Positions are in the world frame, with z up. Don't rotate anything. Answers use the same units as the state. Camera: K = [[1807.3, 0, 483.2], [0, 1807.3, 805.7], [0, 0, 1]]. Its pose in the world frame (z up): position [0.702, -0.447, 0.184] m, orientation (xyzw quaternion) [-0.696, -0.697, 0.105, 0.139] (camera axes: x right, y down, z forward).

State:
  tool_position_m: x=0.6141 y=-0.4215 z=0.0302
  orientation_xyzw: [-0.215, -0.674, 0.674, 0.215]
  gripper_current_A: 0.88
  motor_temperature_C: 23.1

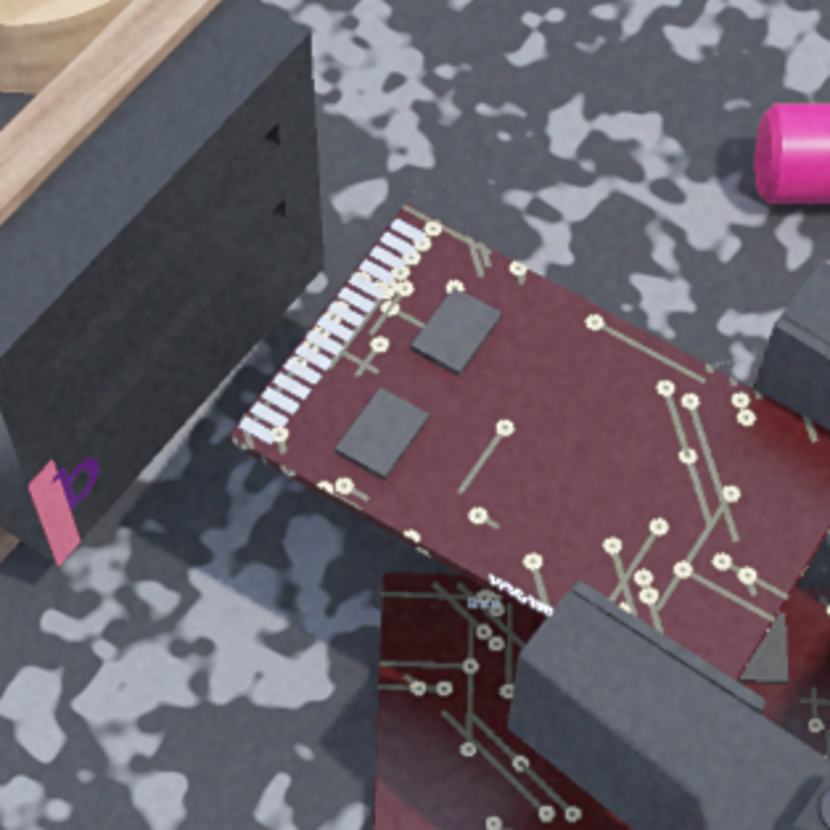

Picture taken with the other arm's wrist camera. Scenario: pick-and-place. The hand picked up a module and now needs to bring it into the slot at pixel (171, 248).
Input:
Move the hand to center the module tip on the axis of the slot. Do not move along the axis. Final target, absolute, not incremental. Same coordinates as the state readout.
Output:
x=0.6191 y=-0.4250 z=0.0378
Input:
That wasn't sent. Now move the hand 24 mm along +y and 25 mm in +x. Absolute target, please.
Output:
x=0.6391 y=-0.3975 z=0.0302
